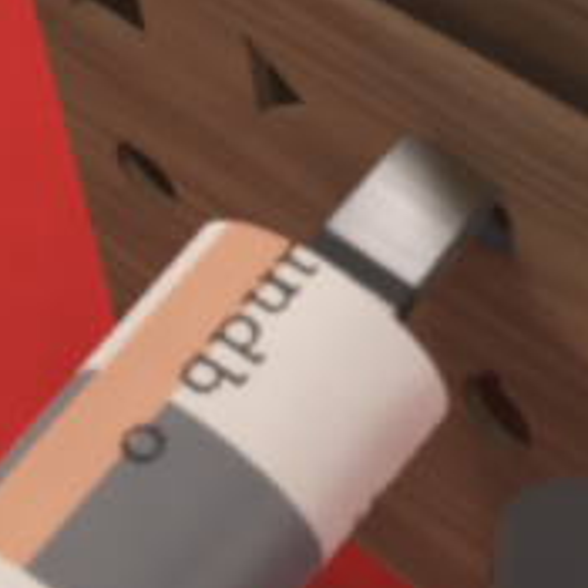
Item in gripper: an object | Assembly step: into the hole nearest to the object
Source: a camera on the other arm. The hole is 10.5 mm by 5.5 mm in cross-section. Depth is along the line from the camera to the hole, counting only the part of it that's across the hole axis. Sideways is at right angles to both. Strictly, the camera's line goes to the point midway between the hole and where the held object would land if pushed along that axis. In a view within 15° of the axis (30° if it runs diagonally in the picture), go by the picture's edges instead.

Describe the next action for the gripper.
Swing the object's tail end 13° toward the top of the picture, pivoting on its tip. Turn it 21° anticlockwise, as seen from its tail end. Shift the object 4 mm toward the bottom of the picture and 4 mm away from the viewer. Then push it straight in.
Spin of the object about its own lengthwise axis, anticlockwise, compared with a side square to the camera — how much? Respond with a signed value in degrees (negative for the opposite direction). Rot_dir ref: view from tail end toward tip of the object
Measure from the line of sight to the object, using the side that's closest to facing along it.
14
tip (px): (449, 172)
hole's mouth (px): (468, 209)
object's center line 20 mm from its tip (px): (311, 336)
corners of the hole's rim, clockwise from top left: (425, 161), (507, 211), (513, 257), (431, 206)
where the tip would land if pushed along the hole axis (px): (460, 163)
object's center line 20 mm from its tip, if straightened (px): (277, 296)
